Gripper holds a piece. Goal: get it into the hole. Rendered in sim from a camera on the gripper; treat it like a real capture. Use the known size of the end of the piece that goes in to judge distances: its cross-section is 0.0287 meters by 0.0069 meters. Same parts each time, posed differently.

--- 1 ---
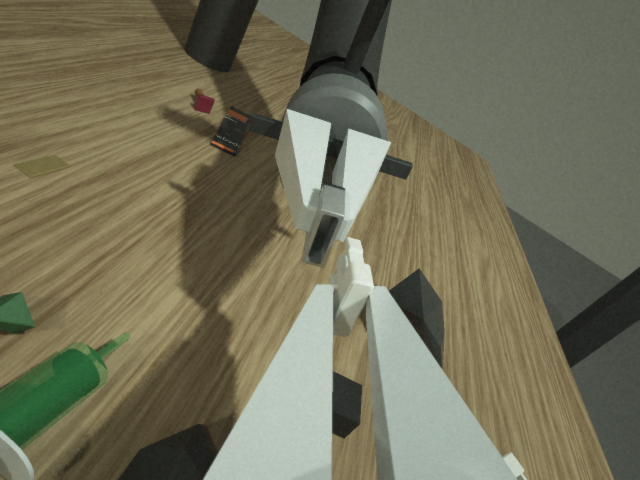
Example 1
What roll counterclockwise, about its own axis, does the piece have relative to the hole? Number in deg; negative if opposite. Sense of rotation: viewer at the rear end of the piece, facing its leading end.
-1
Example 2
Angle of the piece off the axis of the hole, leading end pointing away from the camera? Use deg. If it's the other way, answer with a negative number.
2
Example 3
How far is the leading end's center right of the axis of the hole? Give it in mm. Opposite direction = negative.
11.4
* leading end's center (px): (344, 259)
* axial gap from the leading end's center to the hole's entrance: 1.1 mm

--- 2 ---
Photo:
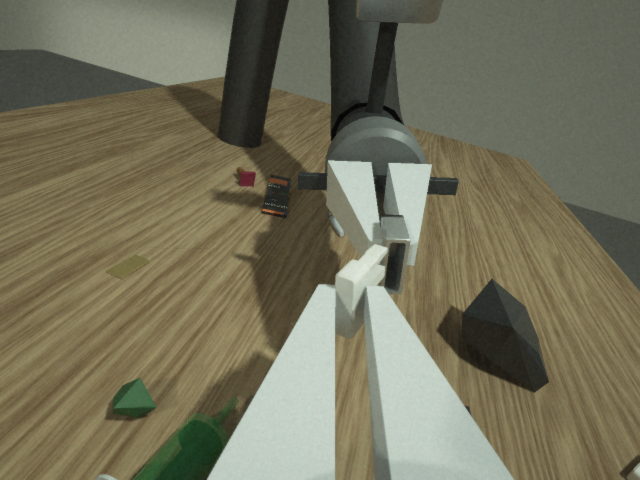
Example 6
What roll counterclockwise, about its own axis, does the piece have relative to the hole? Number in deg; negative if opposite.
1
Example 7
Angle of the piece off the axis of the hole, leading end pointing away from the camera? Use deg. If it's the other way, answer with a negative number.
9
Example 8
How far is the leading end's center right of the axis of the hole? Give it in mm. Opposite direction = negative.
-7.7
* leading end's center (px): (378, 268)
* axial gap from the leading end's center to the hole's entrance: 5.5 mm

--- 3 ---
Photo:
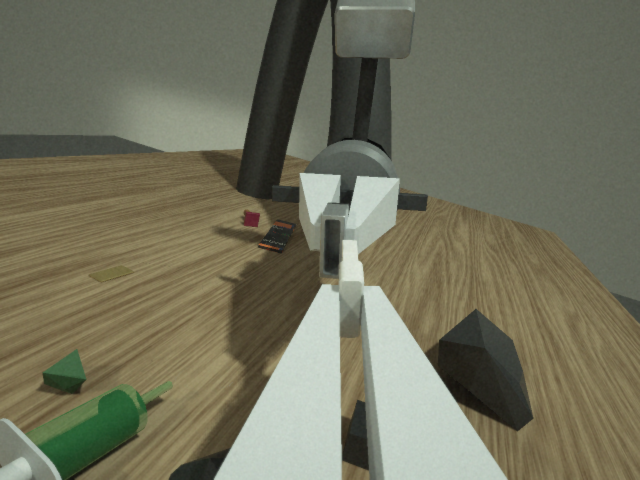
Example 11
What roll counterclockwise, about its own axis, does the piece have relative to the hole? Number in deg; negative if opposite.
0
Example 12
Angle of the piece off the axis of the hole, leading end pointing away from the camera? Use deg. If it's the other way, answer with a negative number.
-10
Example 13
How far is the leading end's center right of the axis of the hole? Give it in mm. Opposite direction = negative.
9.8
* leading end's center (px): (348, 262)
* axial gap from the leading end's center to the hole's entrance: 3.6 mm

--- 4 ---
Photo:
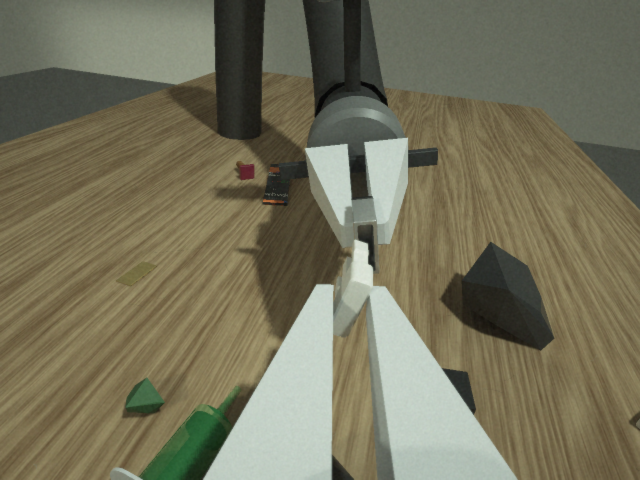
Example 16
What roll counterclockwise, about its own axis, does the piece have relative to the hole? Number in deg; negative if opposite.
-25
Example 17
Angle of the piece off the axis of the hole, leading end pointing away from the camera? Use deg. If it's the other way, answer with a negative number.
3
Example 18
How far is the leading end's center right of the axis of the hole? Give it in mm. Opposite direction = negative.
-8.0
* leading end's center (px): (351, 262)
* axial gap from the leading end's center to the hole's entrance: 10.9 mm

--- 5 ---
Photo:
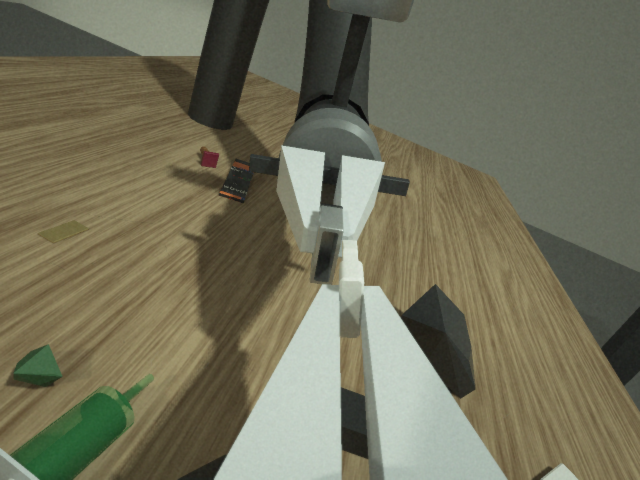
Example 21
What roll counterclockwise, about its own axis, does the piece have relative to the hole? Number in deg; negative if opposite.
8
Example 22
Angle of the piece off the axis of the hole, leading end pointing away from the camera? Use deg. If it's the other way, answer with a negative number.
0
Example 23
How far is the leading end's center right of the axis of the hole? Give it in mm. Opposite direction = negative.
11.0
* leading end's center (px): (348, 262)
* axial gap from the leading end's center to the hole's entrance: 1.1 mm
